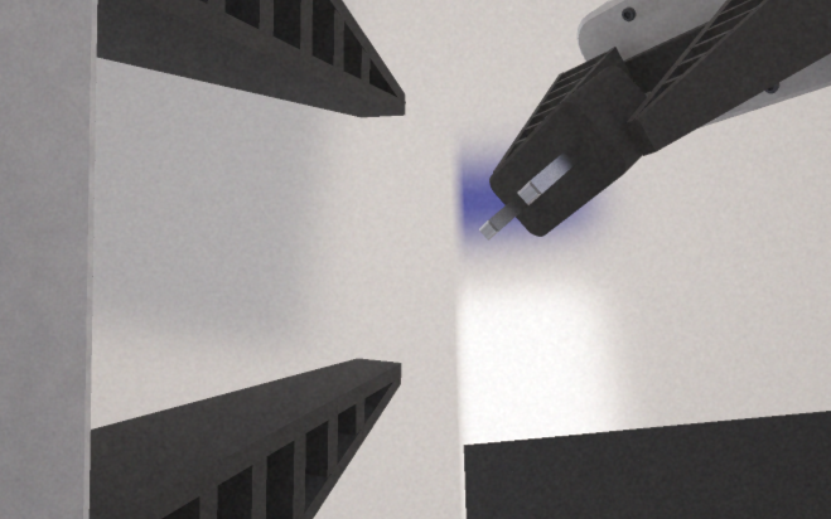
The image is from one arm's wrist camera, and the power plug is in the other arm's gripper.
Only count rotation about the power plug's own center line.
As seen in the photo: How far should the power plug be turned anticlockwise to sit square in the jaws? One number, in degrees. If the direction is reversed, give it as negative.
-17.1
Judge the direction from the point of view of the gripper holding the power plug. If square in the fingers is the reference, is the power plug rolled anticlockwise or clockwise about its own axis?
Clockwise
